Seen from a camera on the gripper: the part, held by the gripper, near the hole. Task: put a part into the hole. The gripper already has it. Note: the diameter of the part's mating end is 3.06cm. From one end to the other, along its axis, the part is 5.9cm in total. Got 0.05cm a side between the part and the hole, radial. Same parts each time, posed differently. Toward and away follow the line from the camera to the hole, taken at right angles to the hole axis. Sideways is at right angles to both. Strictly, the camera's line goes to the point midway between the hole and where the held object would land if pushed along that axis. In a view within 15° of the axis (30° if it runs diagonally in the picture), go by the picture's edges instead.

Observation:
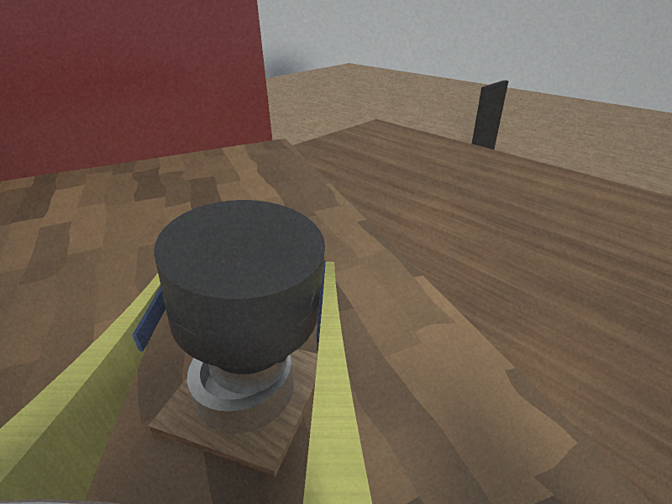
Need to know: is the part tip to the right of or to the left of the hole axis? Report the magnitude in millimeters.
right, 3.7 mm
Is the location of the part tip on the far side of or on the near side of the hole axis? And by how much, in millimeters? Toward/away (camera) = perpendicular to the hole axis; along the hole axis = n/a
near side, 2.0 mm
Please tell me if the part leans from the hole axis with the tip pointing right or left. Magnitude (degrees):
left, 6°
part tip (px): (248, 361)
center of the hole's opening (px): (240, 365)
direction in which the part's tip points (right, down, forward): [-0.10, 0.79, 0.60]
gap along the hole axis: 3.0 mm

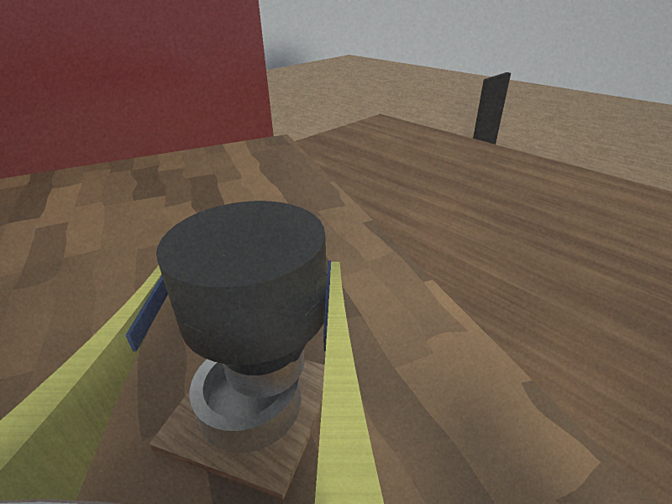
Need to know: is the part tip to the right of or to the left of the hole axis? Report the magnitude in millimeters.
right, 8.8 mm
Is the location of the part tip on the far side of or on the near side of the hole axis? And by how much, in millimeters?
far side, 2.4 mm
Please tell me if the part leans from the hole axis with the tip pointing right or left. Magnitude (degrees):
left, 1°
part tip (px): (265, 366)
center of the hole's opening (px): (244, 380)
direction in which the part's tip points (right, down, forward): [0.02, 0.84, 0.54]
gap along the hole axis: 1.9 mm

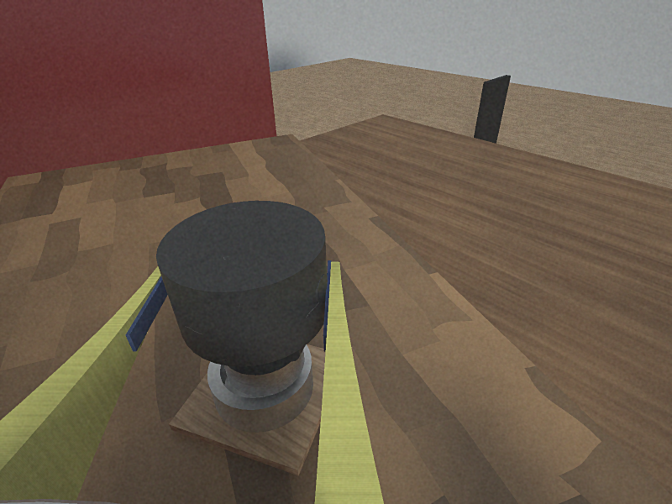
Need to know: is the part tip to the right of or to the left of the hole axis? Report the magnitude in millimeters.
right, 2.2 mm
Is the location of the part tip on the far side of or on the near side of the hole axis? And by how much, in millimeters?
near side, 2.5 mm
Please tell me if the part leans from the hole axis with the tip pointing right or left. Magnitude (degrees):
0°
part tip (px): (266, 364)
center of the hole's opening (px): (260, 364)
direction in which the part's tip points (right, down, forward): [0.02, 0.82, 0.57]
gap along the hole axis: 1.6 mm

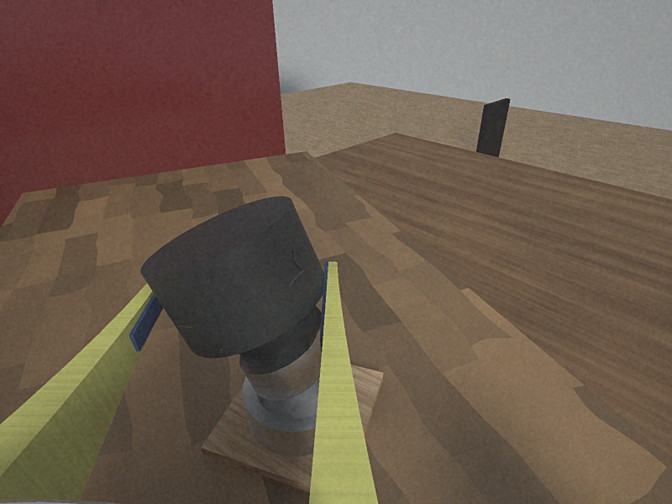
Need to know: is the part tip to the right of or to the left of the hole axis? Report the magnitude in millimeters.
left, 1.4 mm
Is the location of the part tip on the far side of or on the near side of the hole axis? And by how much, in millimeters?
far side, 1.6 mm
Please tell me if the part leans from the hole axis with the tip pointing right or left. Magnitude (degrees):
right, 18°
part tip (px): (292, 369)
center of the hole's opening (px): (297, 382)
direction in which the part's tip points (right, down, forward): [0.36, 0.85, 0.38]
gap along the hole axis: 5.4 mm

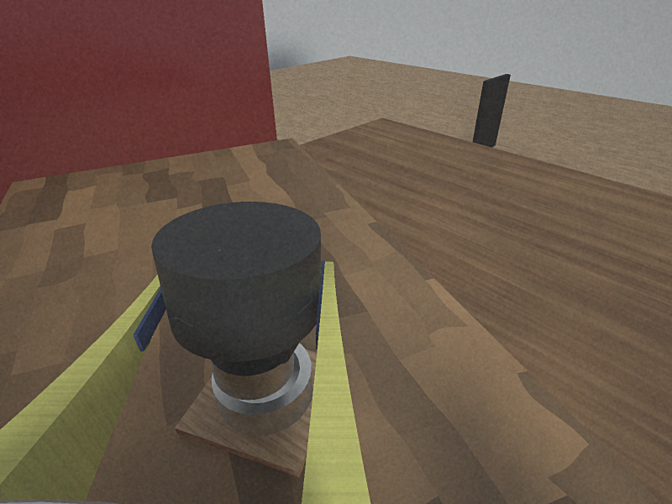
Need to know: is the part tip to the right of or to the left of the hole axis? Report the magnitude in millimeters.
left, 2.8 mm
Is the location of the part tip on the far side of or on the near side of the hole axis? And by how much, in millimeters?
near side, 7.2 mm
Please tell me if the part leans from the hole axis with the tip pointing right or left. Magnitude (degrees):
left, 4°
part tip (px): (254, 369)
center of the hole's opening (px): (262, 370)
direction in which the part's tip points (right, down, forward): [-0.02, 0.86, 0.50]
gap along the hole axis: 10.1 mm

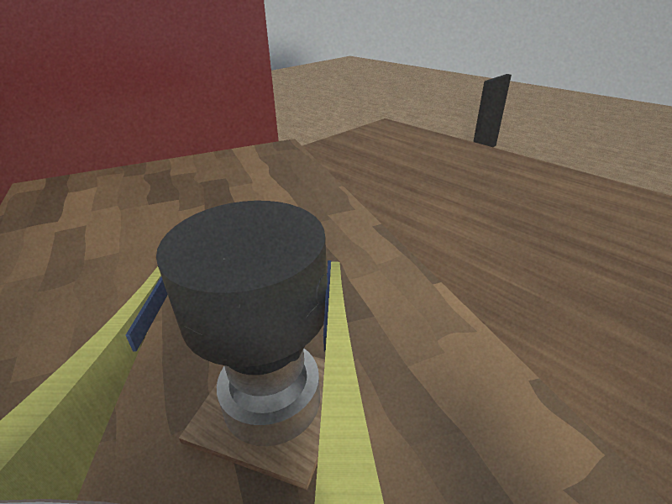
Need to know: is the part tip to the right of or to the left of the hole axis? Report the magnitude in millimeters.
right, 0.1 mm
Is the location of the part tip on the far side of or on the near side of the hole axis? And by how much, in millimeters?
far side, 0.2 mm
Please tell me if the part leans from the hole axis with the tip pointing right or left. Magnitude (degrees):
0°
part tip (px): (266, 364)
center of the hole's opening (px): (268, 378)
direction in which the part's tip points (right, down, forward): [0.02, 0.82, 0.57]
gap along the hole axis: 8.3 mm

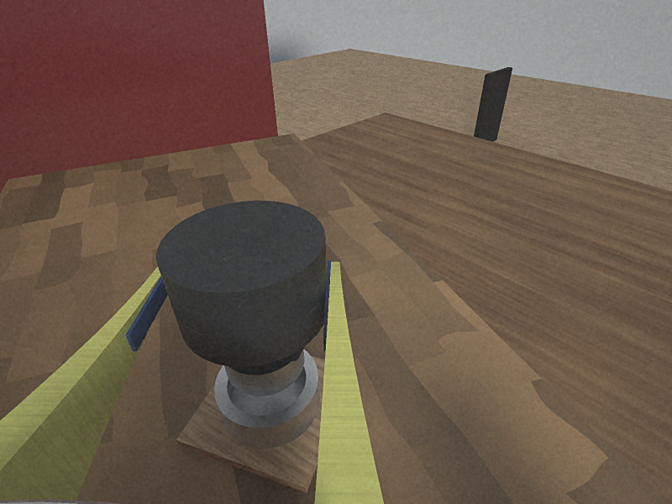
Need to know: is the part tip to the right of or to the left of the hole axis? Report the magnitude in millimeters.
right, 0.8 mm
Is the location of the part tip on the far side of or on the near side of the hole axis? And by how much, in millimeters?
far side, 2.1 mm
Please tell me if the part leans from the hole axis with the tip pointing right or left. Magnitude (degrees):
0°
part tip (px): (266, 364)
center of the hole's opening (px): (266, 379)
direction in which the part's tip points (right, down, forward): [0.02, 0.82, 0.57]
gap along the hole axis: 6.6 mm
